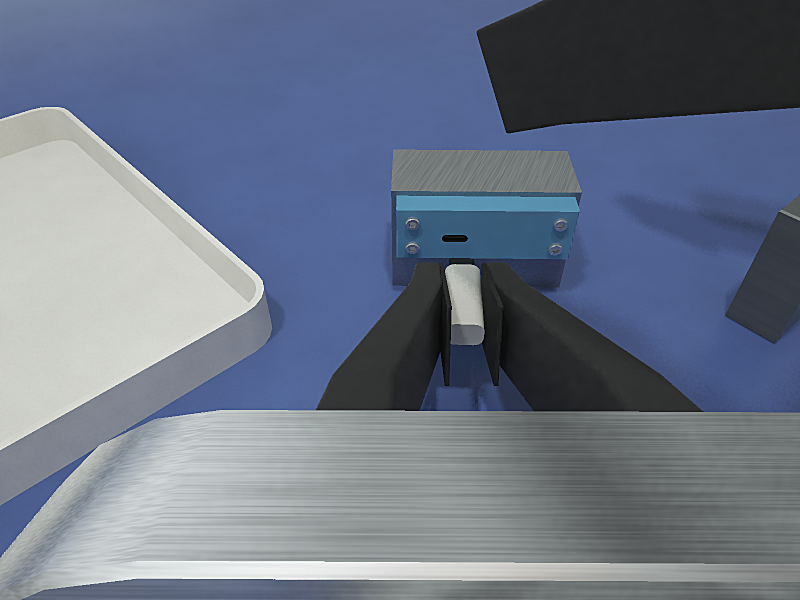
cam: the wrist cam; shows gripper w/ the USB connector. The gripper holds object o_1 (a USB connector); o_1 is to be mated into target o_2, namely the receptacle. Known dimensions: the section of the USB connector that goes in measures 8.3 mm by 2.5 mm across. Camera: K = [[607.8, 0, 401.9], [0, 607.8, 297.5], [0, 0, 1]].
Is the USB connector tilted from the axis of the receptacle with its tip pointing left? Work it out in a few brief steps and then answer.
Tip at (461, 260)
30 mm back along its center line: (464, 323)
If it were straight, that would be at (467, 326)
The difference has a component of 2.7 px left
At about 3.45 px/mm, that's 2.7 / 3.45 = 0.8 mm
Its back end leans asin(0.8 / 30) = 2° that way, so its tip points right
Final answer: No

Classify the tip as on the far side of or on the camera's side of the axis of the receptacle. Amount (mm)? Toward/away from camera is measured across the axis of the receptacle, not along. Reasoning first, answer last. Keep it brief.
Tip at (461, 260), receptacle at (454, 238)
Gap along the axis ≈ 10.8 mm
Pushed straight in, it lands at (459, 240)
Its miss has a component of 2.0 px away from the camera
Scale that way ≈ 2.32 px/mm
Offset = 2.0 / 2.32 = 0.9 mm
Final answer: Far side, 0.9 mm

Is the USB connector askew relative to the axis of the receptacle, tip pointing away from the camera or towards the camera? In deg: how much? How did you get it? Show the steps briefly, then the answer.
If it were straight, the USB connector would be seen about 40° from end-on
It's seen about 38° from end-on
Its back end leans 40 - 38 = 2° towards the camera, so its tip points away from the camera
Final answer: Away, 2 deg
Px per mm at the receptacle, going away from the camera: 2.3
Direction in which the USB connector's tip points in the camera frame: [0.05, -0.66, 0.75]
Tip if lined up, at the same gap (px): (456, 258)
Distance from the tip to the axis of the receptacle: 1.9 mm
